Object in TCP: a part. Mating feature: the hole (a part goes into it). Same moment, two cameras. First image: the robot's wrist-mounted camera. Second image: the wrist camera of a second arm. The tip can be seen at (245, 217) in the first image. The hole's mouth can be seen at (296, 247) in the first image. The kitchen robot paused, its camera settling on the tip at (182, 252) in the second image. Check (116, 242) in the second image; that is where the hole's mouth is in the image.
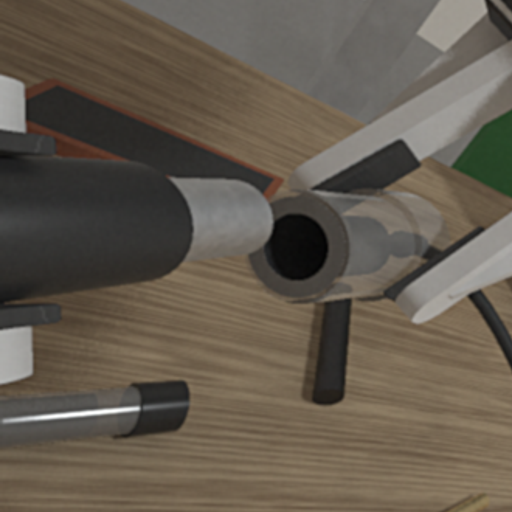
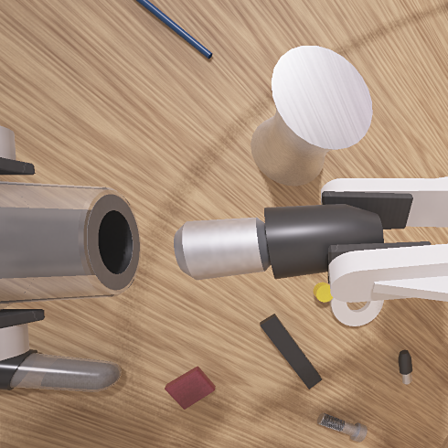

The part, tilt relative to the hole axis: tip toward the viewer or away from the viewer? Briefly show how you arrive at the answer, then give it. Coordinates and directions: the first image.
If it were straight, the part would be seen about 47° from end-on
It's seen about 44° from end-on
Its back end leans 47 - 44 = 3° toward the viewer, so its tip points away from the viewer
Final answer: away

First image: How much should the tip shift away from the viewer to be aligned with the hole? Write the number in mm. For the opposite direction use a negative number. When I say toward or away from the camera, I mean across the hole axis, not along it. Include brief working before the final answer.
The first image: tip at (245, 217), hole at (296, 247)
The second image: tip at (182, 252), hole at (116, 242)
Let g be the gap along the axis, d the offset away from the first image's camera, and s the offset downward in the first image
s ≈ -4.6 mm
In the first image it looks 5.4 mm out along the axis: 0.7 g + 0.72 d + 0.02 s = 5.4
In the second image it looks 7.9 mm out along the axis: 0.93 g + 0.27 d + 0.25 s = 7.9
Solving: g = 10.5 mm, d = -2.6 mm
Final answer: 2.6

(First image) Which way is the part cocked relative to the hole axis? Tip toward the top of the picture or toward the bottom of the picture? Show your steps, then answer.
Tip at (245, 217)
20 mm back along its center line: (63, 225)
If it were straight, that would be at (50, 210)
The difference has a component of 14.8 px toward the bottom of the picture
At about 9.37 px/mm, that's 14.8 / 9.37 = 1.6 mm
Its back end leans asin(1.6 / 20) = 5° that way, so its tip points toward the top of the picture
Final answer: up
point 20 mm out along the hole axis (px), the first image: (150, 250)
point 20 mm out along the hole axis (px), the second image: (248, 242)
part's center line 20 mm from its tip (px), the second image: (302, 240)
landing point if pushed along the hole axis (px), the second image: (101, 253)
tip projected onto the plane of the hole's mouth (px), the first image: (309, 219)

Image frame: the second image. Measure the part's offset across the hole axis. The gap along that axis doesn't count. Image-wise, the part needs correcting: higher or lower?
Higher

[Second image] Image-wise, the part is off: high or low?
Low

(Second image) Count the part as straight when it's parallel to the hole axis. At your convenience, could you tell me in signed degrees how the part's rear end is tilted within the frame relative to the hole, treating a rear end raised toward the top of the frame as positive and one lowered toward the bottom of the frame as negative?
+6°

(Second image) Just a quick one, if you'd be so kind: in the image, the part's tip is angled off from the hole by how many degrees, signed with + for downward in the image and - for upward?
+6°
